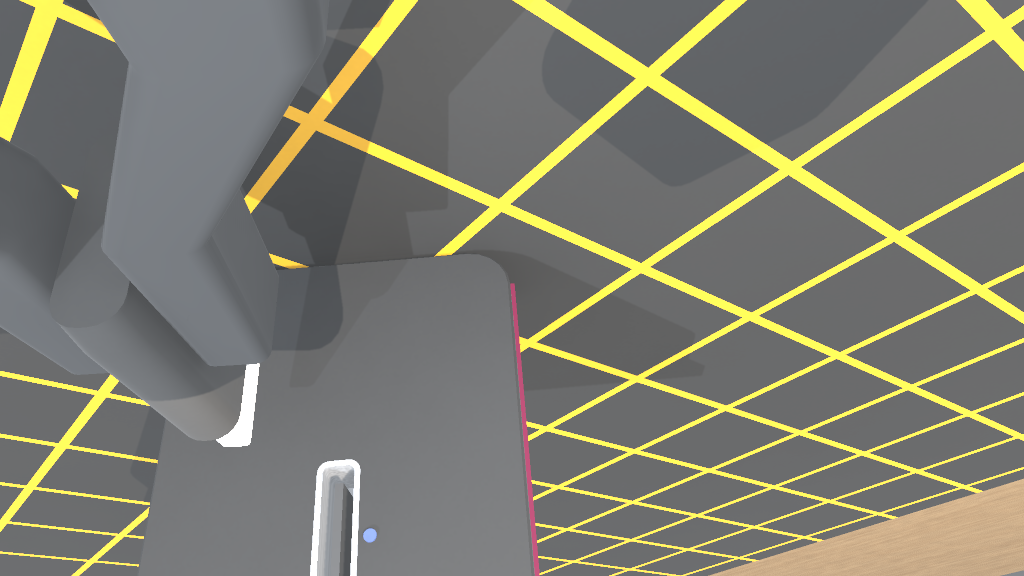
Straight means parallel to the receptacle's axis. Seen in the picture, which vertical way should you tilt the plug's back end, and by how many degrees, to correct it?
Up, 4°

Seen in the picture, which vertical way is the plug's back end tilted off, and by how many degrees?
Down, 4°

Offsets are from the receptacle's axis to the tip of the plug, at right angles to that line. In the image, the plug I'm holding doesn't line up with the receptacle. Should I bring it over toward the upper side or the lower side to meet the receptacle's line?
lower

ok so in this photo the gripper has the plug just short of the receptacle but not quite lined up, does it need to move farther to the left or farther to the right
farther to the right
